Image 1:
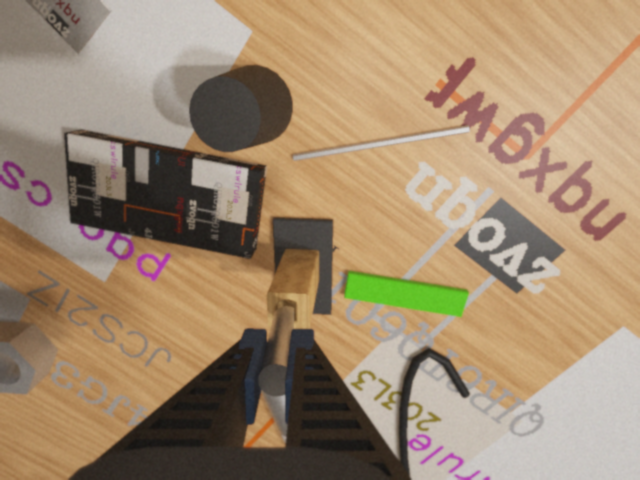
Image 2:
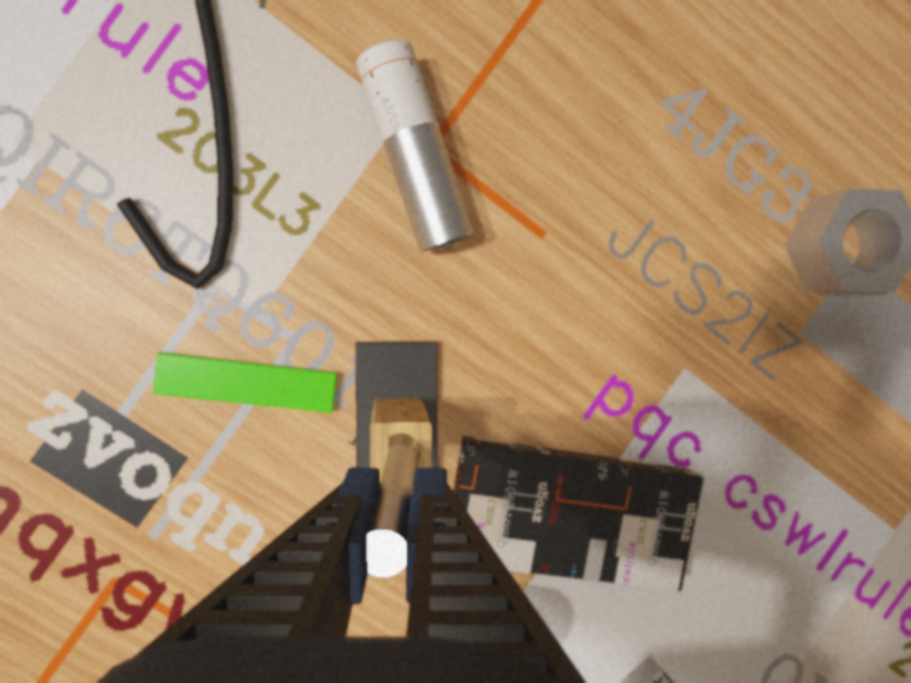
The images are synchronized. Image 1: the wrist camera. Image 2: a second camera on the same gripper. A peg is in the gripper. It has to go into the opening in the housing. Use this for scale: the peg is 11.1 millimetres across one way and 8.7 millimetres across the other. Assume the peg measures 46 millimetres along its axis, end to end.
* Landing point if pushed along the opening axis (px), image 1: [289, 309]
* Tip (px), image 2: [399, 462]
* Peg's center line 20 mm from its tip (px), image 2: [393, 495]
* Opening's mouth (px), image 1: [288, 311]
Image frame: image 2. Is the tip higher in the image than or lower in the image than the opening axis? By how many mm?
1.2 mm lower
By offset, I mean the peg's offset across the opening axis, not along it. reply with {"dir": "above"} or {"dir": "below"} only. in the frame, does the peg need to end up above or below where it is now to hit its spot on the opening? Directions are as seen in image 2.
{"dir": "above"}
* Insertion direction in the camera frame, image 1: [0.09, -0.38, 0.92]
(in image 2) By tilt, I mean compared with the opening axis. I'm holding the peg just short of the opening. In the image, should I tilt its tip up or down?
Down
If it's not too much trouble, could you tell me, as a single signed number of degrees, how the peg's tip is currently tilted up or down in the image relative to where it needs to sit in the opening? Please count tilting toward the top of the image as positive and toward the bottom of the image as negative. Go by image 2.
+9.2°
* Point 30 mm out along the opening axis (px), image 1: [274, 355]
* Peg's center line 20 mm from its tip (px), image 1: [282, 340]
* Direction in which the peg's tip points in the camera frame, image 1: [-0.01, -0.23, 0.97]
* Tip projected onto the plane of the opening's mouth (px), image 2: [399, 456]
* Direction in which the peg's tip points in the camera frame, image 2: [-0.01, -0.23, 0.97]
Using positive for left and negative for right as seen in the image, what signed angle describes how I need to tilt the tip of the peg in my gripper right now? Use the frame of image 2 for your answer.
5.7°
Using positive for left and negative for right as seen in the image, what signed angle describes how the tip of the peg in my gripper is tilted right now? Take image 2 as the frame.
-5.7°
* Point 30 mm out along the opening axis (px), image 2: [403, 482]
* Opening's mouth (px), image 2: [401, 452]
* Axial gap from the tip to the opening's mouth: 7.1 mm
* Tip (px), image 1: [286, 318]
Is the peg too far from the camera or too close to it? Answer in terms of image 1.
Too close to the camera, by 1.3 mm.
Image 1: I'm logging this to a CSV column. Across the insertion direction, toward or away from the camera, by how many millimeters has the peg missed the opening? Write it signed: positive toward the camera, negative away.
1.3
